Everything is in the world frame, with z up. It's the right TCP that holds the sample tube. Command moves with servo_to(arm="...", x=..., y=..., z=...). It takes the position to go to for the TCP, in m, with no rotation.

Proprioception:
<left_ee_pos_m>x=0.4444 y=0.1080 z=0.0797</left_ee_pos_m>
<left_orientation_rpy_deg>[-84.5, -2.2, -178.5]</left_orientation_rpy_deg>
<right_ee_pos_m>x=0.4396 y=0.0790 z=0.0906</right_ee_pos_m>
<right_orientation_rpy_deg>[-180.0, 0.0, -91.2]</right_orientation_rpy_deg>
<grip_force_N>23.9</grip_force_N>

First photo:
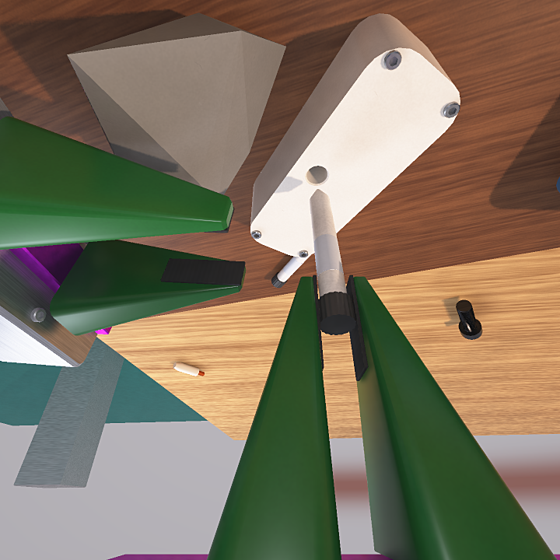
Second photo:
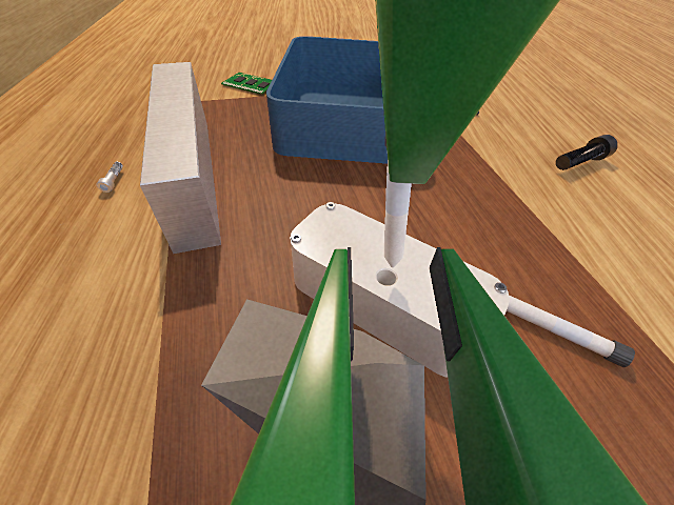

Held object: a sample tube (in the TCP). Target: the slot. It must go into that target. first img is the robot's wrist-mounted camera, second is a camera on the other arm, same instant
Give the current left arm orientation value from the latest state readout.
[-84.5, -2.2, -178.5]
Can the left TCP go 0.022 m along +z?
servo_to(arm="left", x=0.4444, y=0.1080, z=0.1017)
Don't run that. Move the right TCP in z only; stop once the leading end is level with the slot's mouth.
servo_to(arm="right", x=0.4396, y=0.0790, z=0.0826)
